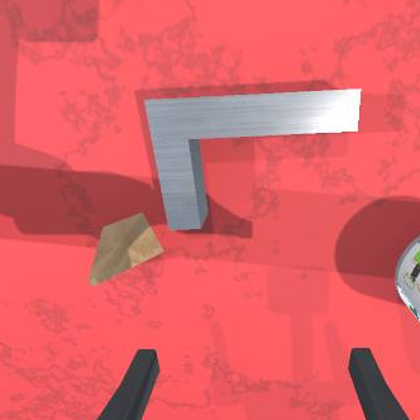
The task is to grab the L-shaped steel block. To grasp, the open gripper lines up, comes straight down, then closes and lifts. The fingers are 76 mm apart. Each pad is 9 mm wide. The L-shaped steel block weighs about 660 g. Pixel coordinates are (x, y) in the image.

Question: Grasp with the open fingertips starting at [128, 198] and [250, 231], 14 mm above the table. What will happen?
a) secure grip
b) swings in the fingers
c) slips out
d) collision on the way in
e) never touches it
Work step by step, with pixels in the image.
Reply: Way in: clear.
The fingers overlap it by 16 mm from their tips.
Width at the pads: 21 mm
Once gripped, the pads press on it about 10° from head-on.
Weight: about 660 g
Center of mass: [230, 137], 52 mm horizontally from the middle of where it's gripped
That's more twist than the pads can resist.
Answer: b
